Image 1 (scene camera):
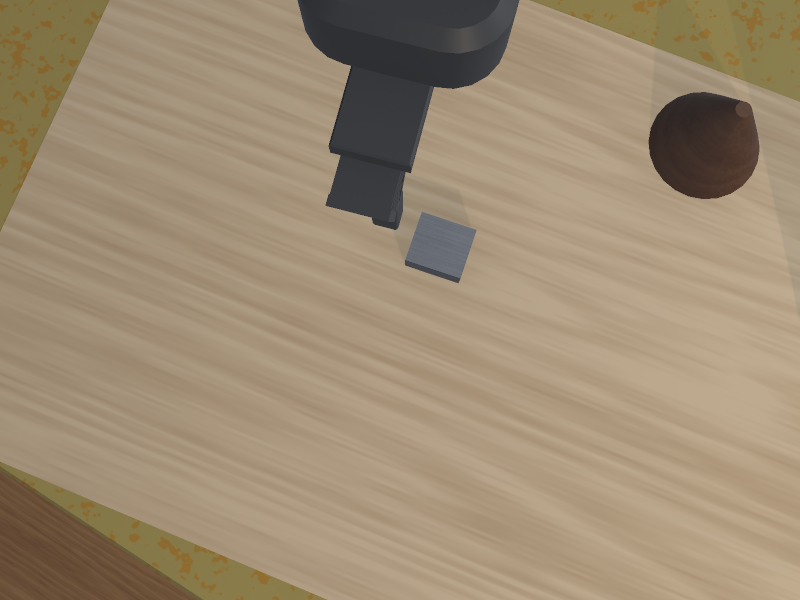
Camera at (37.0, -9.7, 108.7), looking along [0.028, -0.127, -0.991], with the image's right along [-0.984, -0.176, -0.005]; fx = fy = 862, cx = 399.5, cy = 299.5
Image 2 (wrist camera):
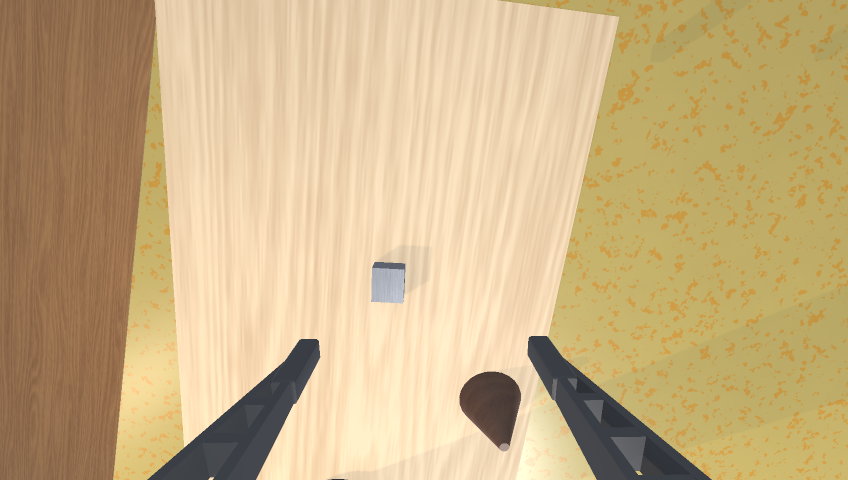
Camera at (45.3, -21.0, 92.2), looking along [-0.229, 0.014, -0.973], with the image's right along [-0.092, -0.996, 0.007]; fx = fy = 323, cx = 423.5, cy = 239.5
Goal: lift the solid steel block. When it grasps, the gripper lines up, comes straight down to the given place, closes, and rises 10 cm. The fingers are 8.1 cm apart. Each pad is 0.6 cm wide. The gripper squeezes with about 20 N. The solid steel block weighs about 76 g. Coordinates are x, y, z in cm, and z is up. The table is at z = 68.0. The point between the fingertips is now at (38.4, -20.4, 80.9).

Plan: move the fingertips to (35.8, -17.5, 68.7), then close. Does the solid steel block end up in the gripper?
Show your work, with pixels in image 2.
Open fingertips: (335, 293) and (440, 292)
Their height above the table: 0.7 cm
Way in: clear.
The fingers overlap it by 0.8 cm from their tips.
Width at the pads: 2.4 cm
Once gripped, the pads press on it head-on.
Weight: about 76 g
Center of mass: (388, 282), 0.9 cm horizontally from the middle of where it's gripped
The pads can hold that.
Answer: Yes

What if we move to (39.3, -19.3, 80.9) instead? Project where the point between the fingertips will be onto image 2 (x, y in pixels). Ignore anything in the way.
(393, 327)

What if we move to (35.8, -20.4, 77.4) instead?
(428, 354)

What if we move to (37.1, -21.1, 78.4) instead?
(440, 340)

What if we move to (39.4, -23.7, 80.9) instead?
(507, 314)
